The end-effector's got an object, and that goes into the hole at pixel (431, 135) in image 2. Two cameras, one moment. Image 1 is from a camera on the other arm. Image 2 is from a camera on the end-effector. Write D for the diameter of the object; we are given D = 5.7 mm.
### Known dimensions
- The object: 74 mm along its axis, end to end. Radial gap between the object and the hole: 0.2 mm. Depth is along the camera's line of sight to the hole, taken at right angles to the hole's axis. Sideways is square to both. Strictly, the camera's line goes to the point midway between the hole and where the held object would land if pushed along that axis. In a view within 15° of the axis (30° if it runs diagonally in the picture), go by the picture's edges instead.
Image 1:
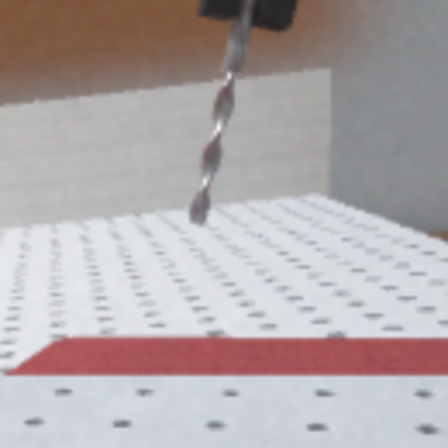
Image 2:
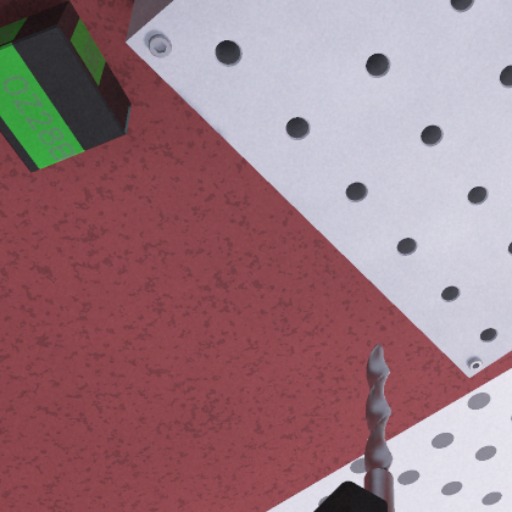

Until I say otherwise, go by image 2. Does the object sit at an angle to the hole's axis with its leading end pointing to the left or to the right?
right
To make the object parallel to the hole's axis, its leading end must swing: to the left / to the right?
left
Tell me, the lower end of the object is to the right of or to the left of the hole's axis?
left
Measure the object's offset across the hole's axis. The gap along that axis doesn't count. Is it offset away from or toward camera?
Away
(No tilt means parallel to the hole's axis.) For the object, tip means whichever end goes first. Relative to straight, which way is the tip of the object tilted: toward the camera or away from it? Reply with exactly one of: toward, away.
away
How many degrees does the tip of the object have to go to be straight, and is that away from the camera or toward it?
14°, toward the camera
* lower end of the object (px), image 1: (196, 224)
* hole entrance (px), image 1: (217, 424)
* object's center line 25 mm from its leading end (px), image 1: (217, 134)
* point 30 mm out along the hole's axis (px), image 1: (213, 316)
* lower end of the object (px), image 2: (378, 353)
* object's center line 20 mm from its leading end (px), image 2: (378, 406)
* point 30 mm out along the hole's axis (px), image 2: (467, 189)
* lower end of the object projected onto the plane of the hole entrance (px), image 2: (342, 243)
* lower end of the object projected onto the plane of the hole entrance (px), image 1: (202, 377)
